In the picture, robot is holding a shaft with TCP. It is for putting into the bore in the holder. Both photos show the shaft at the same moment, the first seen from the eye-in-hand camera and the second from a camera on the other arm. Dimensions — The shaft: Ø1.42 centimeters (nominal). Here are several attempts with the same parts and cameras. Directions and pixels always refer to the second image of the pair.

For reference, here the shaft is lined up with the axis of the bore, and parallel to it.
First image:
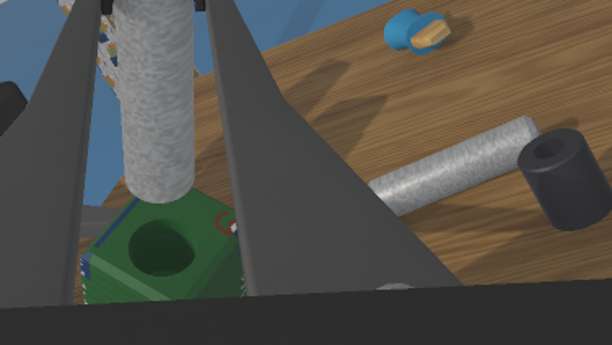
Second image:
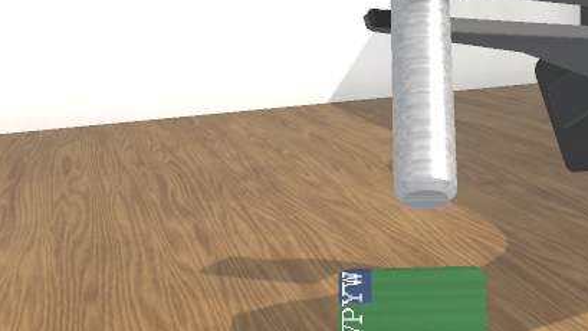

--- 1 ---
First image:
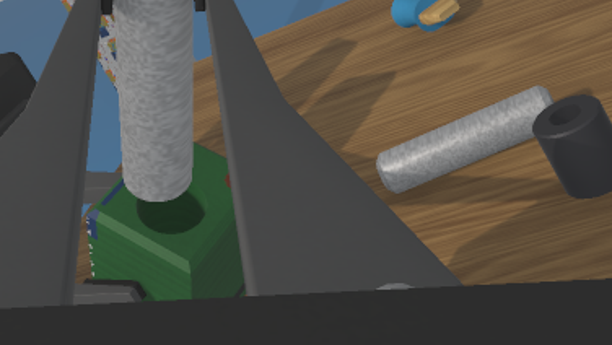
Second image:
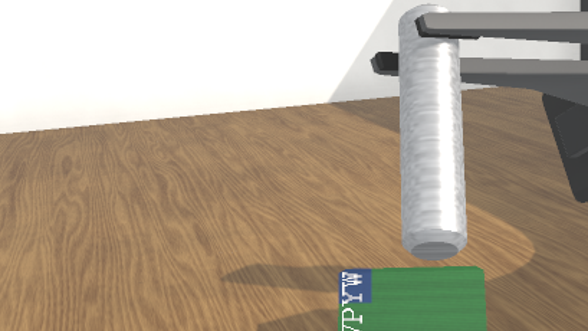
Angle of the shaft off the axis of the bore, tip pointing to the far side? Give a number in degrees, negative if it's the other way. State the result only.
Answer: -1
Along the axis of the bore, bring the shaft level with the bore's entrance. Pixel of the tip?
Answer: (435, 285)

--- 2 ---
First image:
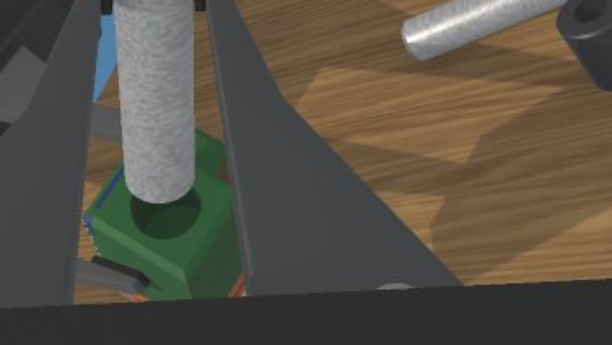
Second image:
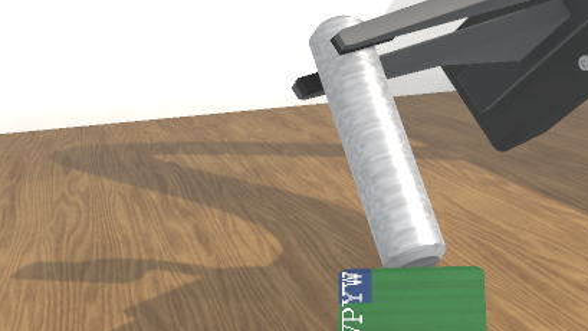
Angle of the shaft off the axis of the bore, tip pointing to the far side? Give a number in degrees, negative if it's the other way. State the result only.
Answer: 4
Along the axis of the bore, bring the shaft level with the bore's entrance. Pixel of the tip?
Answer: (418, 285)

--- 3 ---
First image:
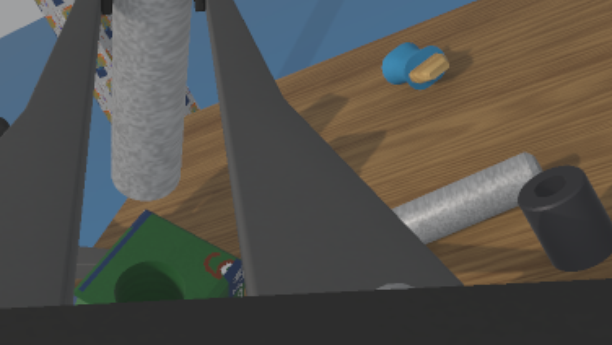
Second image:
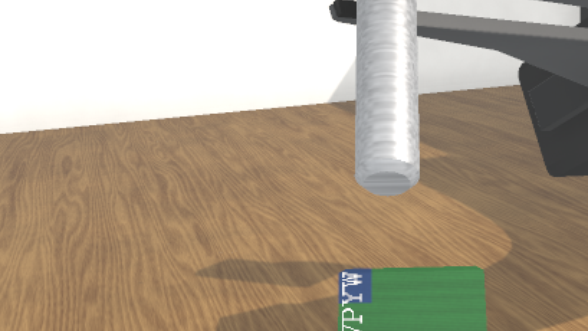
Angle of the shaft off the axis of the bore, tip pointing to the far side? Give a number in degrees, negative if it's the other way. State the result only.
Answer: -4
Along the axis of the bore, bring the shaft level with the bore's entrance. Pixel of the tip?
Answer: (388, 279)

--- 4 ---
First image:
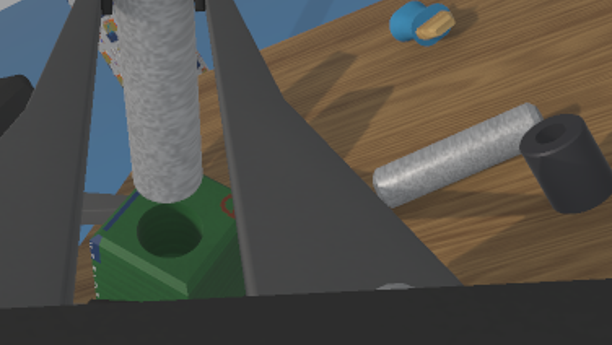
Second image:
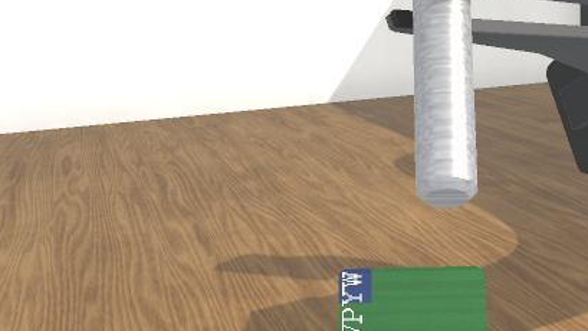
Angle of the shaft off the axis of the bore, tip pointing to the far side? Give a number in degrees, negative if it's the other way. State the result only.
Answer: 1
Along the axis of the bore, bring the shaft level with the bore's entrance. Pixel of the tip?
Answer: (450, 294)

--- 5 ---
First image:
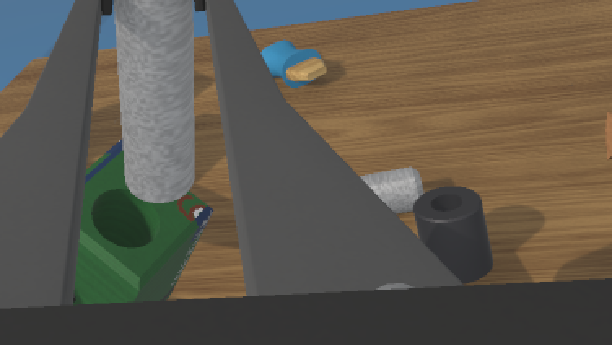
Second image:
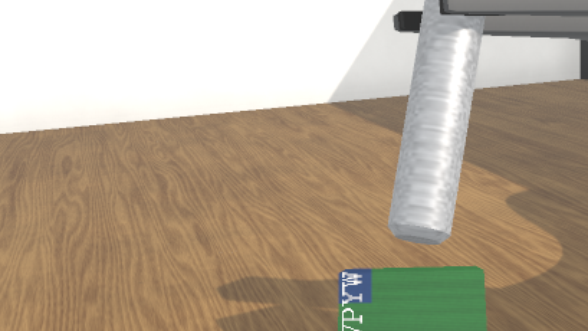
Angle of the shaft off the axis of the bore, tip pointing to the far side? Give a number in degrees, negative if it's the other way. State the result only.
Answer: 15
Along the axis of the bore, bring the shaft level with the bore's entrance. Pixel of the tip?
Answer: (418, 294)
